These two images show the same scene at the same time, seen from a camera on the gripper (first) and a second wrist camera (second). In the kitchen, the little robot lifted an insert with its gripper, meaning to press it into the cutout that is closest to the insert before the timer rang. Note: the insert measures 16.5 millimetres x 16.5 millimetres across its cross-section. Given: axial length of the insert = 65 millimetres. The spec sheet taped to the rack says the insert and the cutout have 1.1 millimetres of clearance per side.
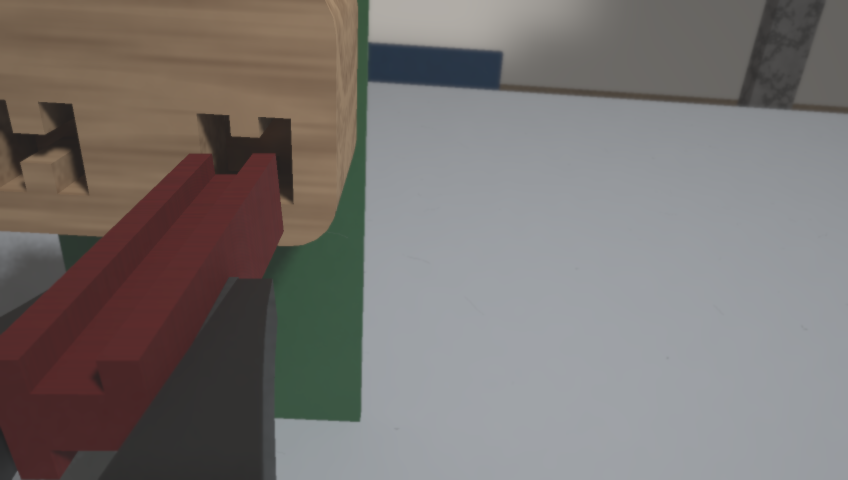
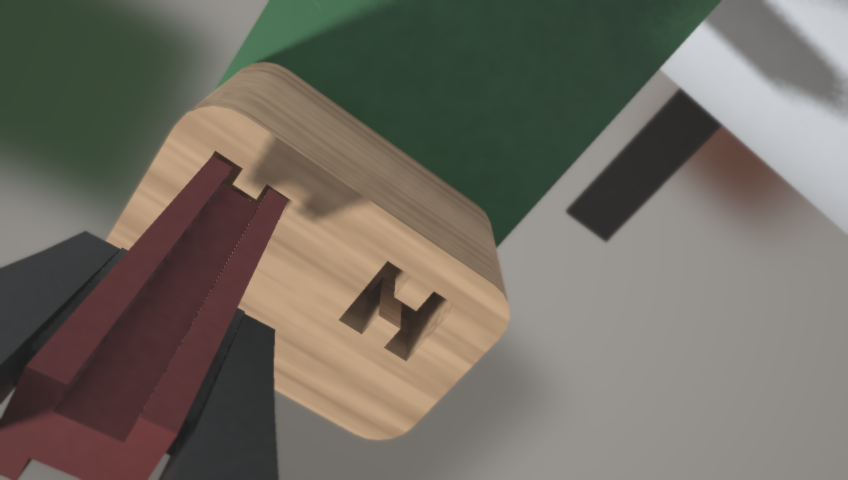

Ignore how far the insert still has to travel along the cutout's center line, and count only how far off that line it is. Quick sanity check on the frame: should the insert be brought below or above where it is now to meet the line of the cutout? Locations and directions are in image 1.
Above
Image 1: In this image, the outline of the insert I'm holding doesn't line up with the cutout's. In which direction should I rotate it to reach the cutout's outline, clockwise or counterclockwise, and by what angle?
Clockwise, 3°.
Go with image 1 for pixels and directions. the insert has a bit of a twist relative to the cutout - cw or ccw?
ccw
